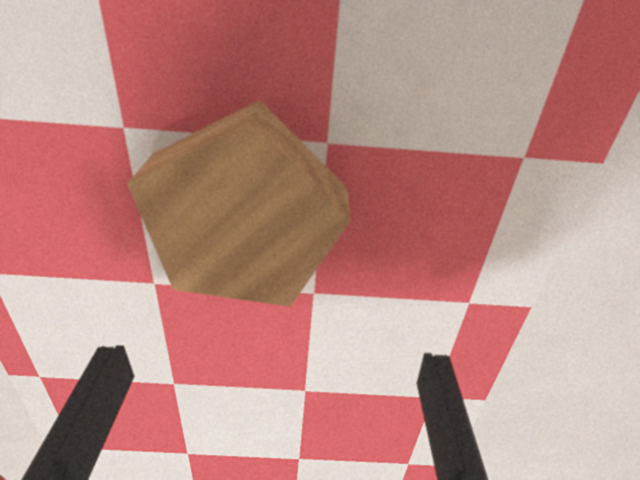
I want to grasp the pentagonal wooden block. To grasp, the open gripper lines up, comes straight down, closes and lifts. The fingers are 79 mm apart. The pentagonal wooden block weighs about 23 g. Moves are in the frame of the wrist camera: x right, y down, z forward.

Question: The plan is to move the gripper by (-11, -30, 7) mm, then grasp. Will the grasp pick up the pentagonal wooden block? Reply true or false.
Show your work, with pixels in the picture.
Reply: Open fingertips: (102, 249) and (375, 257)
Their height above the table: 12 mm
Way in: clear.
The fingers overlap it by 6 mm from their tips.
Width at the pads: 45 mm
Once gripped, the pads press on it about 20° from head-on.
Weight: about 23 g
Center of mass: (244, 213), 11 mm horizontally from the middle of where it's gripped
The pads can hold that.
Answer: true
